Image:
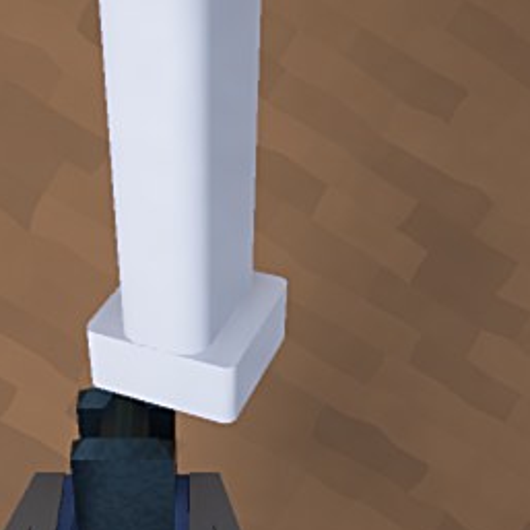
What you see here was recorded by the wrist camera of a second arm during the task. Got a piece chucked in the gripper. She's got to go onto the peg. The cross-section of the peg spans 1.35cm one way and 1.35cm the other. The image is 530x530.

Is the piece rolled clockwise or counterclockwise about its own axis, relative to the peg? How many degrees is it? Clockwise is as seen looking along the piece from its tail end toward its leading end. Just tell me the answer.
clockwise, 24°

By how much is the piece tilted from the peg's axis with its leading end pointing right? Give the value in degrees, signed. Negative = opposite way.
1
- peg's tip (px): [123, 413]
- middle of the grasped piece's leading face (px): [190, 360]
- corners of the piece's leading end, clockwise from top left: [154, 301], [286, 335], [232, 427], [88, 386]
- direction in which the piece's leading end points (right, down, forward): [0.01, 0.74, 0.68]
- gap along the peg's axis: 9 mm
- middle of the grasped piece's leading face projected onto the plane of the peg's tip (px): [190, 411]
